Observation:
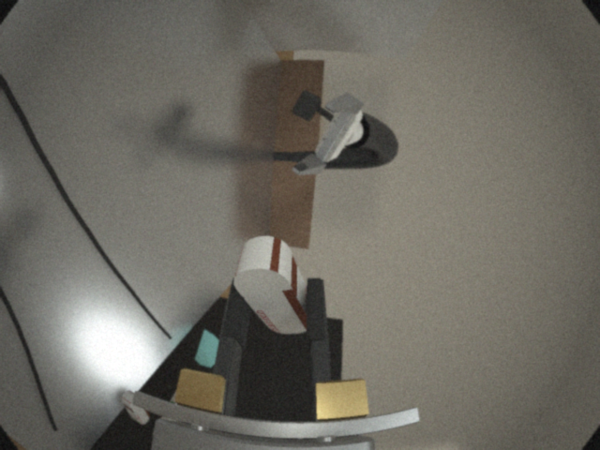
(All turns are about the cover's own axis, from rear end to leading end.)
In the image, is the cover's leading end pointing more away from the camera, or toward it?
Away
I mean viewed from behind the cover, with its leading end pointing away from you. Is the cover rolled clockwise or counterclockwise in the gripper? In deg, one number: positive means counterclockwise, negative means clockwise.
16
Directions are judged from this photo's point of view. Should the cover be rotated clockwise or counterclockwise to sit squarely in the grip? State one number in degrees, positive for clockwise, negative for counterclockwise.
16
